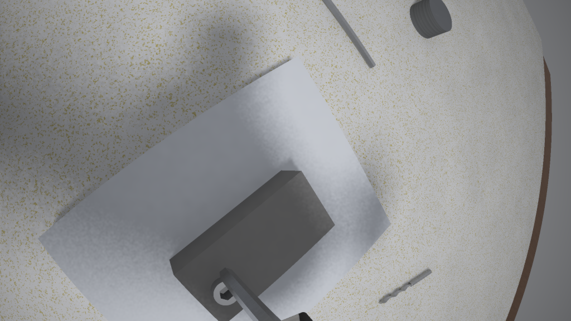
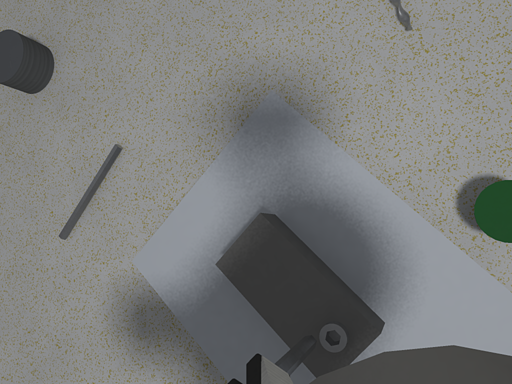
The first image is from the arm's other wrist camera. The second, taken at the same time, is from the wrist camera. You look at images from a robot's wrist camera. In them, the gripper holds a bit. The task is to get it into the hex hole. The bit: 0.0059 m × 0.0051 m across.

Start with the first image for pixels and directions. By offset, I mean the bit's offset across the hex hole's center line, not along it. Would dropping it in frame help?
Yes
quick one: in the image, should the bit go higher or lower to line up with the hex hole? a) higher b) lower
b
